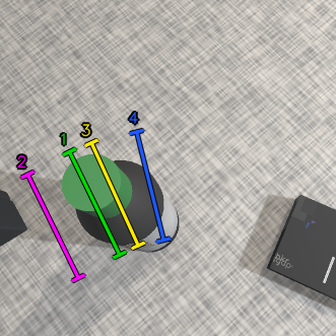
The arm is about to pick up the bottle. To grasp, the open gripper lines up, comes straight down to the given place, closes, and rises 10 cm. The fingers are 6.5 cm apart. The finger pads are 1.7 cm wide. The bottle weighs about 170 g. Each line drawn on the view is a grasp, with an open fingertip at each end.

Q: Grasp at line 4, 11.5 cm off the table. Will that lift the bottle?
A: No
